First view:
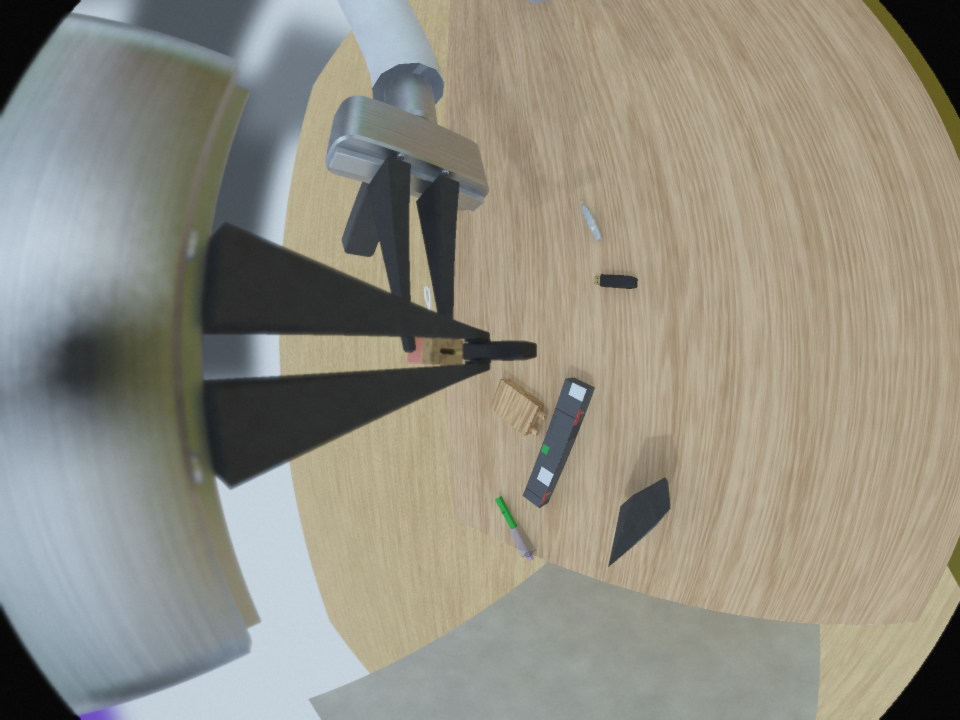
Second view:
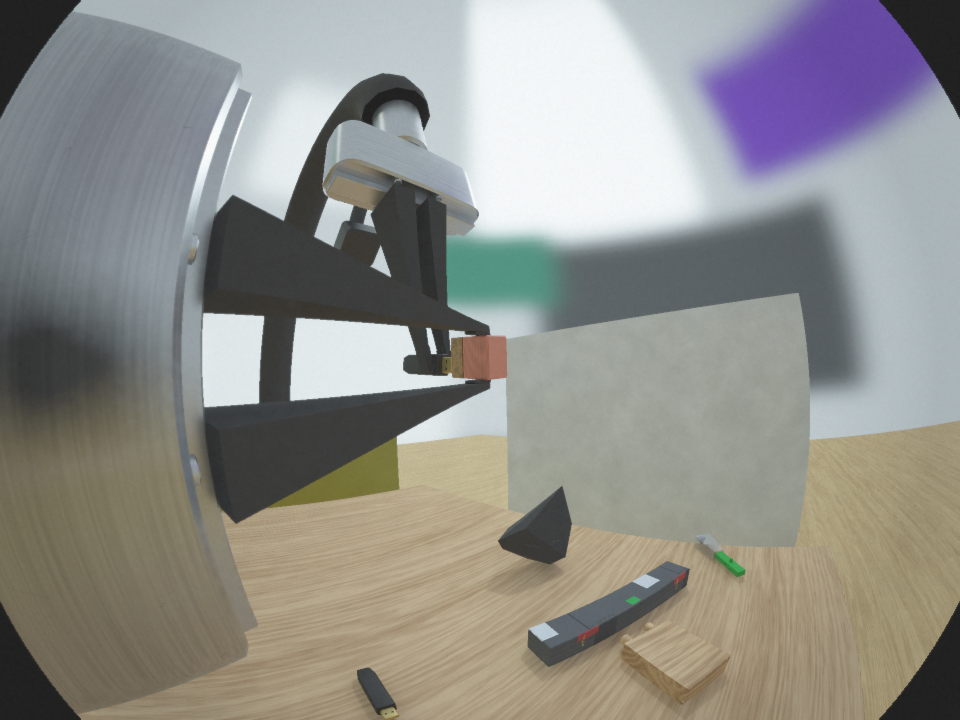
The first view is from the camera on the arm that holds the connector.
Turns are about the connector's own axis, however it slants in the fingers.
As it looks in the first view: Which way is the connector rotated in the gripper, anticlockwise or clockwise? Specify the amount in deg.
clockwise, 1 degree
